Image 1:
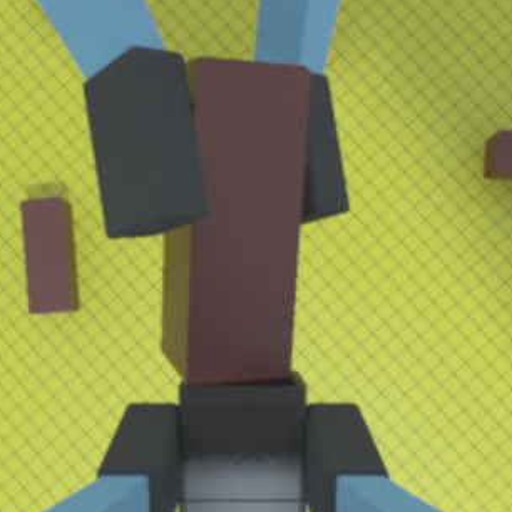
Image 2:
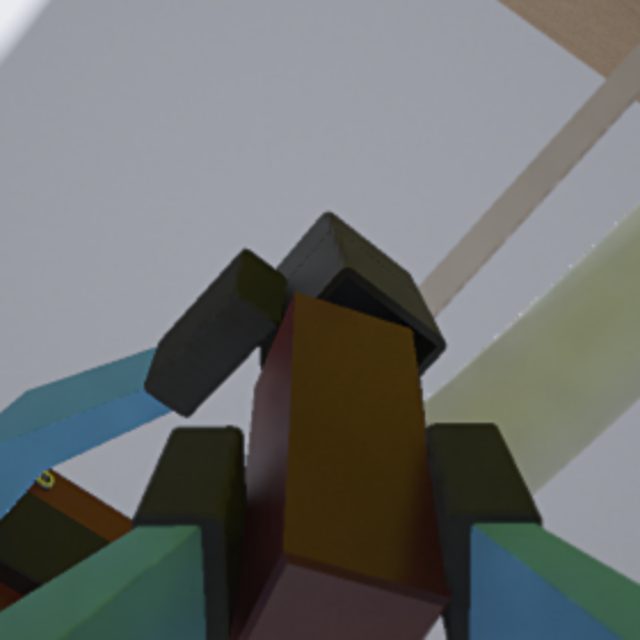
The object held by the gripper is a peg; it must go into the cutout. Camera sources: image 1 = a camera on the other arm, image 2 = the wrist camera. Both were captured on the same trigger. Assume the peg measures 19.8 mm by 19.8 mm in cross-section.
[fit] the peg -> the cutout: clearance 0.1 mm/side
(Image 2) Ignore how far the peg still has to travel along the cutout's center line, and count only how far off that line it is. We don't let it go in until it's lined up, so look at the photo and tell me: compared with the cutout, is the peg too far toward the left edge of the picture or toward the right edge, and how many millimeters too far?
Toward the left edge, 3.6 mm
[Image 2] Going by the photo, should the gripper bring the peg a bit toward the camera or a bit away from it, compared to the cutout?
A bit away from the camera, 2.1 mm.
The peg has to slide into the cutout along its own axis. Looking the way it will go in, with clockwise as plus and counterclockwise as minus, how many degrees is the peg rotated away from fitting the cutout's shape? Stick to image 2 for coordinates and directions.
-20°
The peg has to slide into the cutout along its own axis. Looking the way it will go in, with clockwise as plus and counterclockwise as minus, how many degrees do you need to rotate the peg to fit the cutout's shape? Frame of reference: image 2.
+20°
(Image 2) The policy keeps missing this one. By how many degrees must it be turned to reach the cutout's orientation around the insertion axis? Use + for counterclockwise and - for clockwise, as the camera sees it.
-20°
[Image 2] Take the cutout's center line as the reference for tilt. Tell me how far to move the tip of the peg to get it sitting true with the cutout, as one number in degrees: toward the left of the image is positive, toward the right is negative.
7°
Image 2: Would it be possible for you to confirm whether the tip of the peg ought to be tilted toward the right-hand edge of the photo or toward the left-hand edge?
It ought to be tilted toward the left-hand edge.
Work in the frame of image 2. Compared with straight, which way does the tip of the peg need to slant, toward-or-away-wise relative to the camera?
Away from the camera
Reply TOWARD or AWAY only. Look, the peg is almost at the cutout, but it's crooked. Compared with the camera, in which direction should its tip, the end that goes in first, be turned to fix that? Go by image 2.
AWAY
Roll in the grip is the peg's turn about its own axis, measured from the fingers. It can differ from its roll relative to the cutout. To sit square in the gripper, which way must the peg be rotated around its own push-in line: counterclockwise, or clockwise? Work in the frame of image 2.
It must be rotated counterclockwise, by 22 degrees.
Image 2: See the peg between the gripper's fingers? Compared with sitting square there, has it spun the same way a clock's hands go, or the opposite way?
It has spun the same way as a clock's hands, by 22°.
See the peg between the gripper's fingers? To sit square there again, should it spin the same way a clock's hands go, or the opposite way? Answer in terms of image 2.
It should spin the opposite way to a clock's hands, by 22°.
